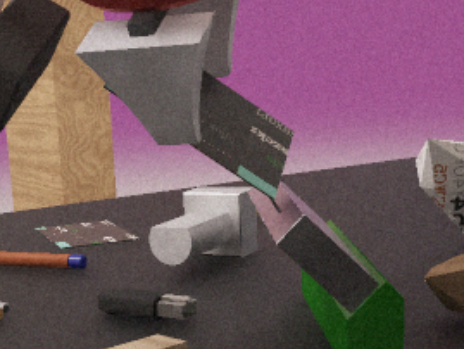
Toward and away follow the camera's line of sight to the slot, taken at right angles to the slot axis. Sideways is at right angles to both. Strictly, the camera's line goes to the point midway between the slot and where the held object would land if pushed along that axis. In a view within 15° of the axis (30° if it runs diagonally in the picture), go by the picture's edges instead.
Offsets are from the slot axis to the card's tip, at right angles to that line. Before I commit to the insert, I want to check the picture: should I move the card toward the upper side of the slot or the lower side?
Move it toward the lower side in the picture.

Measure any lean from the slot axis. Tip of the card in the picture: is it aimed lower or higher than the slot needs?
higher

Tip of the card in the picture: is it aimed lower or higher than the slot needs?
higher

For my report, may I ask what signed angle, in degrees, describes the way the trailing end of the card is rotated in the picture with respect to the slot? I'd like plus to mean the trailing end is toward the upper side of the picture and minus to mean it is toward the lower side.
-9°

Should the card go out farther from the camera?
No
